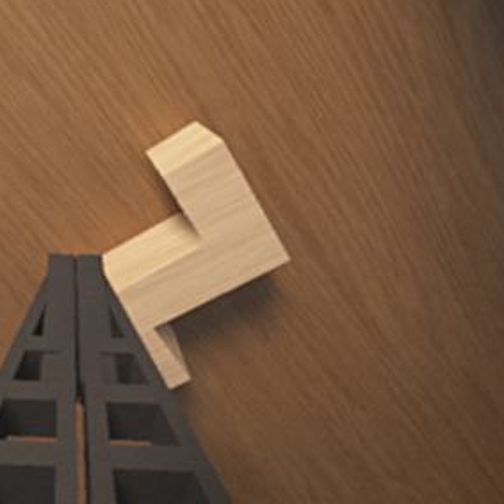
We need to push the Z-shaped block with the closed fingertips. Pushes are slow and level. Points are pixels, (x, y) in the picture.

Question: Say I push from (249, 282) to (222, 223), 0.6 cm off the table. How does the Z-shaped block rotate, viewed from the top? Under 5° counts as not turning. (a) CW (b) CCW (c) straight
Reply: b
